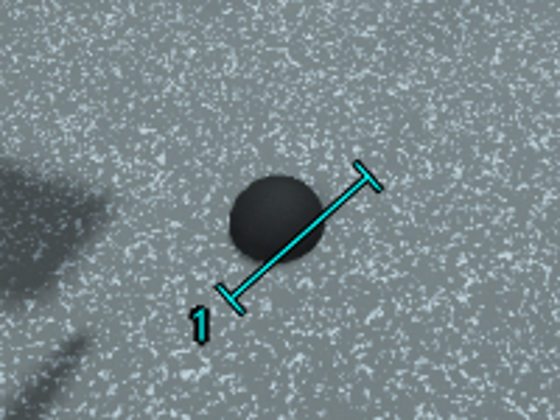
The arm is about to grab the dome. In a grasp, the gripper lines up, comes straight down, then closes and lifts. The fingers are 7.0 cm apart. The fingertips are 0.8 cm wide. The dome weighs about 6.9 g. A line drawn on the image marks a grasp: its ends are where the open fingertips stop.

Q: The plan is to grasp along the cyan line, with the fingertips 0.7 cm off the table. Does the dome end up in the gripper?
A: No.
